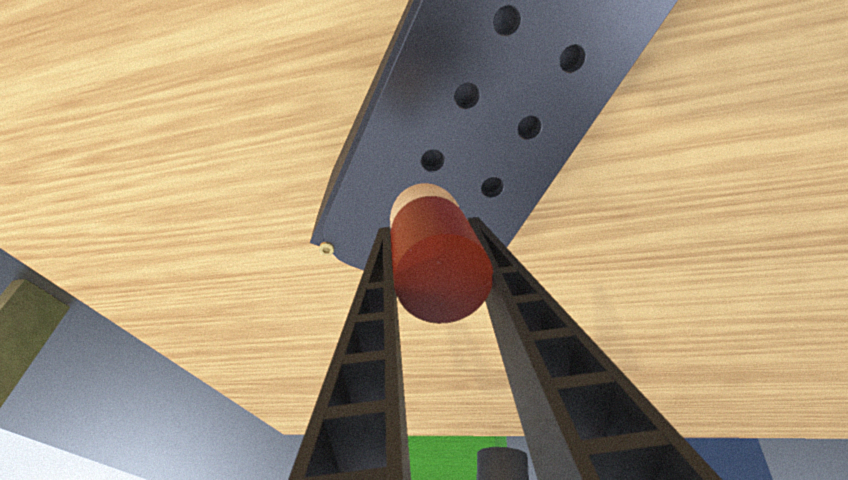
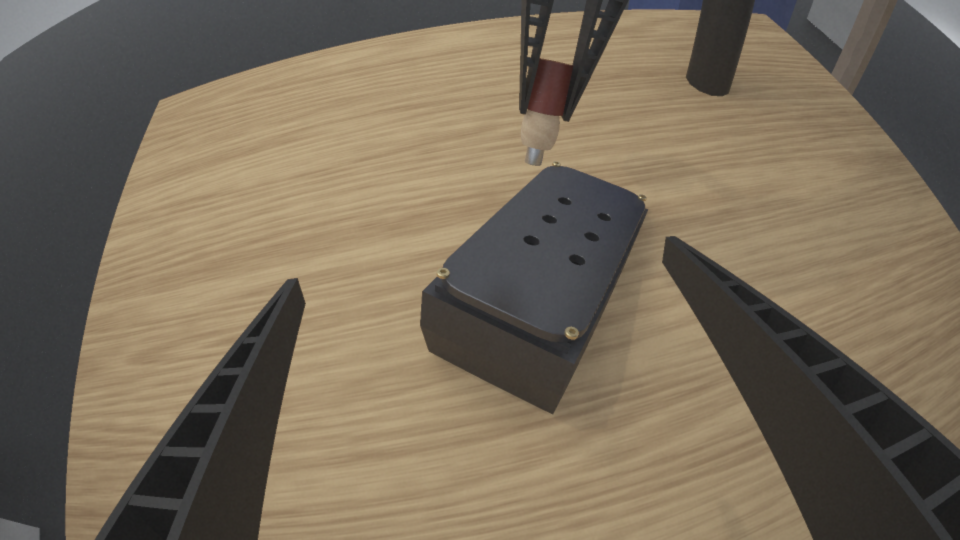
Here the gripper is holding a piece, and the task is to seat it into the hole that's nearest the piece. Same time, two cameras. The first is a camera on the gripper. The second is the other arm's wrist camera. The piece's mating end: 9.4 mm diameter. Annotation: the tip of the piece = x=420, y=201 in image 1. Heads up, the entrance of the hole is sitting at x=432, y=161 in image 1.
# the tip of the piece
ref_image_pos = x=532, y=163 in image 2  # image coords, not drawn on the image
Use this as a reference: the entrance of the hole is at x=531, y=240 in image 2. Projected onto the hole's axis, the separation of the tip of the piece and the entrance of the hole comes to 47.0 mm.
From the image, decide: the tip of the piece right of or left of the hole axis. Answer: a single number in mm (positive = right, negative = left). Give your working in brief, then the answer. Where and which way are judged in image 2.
Tip at x=532, y=163, hole at x=531, y=240
Gap along the axis ≈ 47.0 mm
Pushed straight in, it lands at x=517, y=233
Its miss has a component of 15.2 px left
Scale that way ≈ 1.68 px/mm
Offset = 15.2 / 1.68 = 9.0 mm
=> -9.0
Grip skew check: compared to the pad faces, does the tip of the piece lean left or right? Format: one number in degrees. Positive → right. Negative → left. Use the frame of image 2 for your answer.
-1
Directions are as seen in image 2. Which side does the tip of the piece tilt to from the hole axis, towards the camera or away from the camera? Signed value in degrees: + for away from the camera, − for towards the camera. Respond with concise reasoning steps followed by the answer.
If it were straight, the piece would be seen about 65° from end-on
It's seen about 76° from end-on
Its back end leans 76 - 65 = 11° away from the camera, so its tip points towards the camera
=> -11
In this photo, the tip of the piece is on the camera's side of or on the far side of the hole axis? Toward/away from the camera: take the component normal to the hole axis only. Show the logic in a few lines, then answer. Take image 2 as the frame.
Image 2: tip at x=532, y=163, hole at x=531, y=240
Image 1: tip at x=420, y=201, hole at x=432, y=161
Let g be the gap along the axis, d the offset away from image 2's camera, and s the offset to the right in image 2
s ≈ -9.0 mm
In image 2 it looks 41.0 mm out along the axis: 0.83 g + 0.56 d + 0.01 s = 41.0
In image 1 it looks 11.5 mm out along the axis: 0.38 g - 0.86 d + 0.35 s = 11.5
Solving: g = 47.0 mm, d = 3.7 mm
=> far side
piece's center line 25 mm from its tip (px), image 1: x=428, y=227
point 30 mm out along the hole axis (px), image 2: x=542, y=196
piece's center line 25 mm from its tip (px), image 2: x=542, y=119
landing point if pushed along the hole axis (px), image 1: x=413, y=149
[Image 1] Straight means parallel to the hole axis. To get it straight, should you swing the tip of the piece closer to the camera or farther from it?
closer
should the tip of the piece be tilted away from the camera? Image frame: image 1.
no
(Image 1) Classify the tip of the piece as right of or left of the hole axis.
left
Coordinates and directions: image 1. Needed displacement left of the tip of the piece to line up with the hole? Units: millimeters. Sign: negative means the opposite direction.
-7.2
